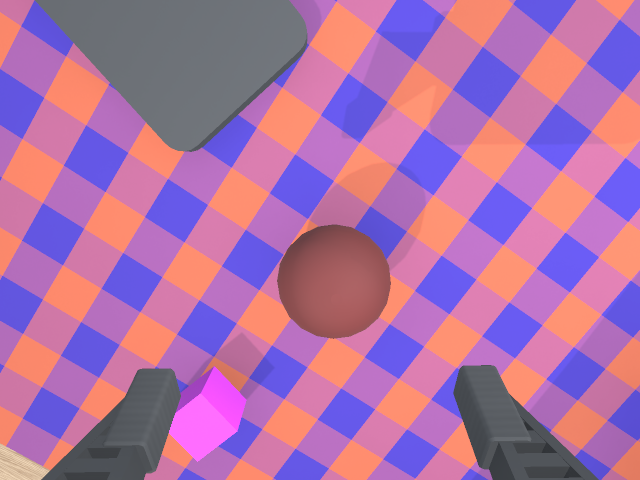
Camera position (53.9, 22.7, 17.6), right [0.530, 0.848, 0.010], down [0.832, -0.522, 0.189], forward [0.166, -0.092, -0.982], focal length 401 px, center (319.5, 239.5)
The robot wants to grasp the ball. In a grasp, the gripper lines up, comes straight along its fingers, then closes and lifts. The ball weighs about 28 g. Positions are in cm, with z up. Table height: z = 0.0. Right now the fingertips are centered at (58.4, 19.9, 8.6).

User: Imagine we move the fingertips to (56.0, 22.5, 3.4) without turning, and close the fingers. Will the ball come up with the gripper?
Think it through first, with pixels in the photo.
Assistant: Open fingertips: (246, 215) and (436, 214)
Their height above the table: 3.4 cm
Way in: clear.
Between the pads: nothing. They close 0.4 cm to the side of it.
Answer: No.
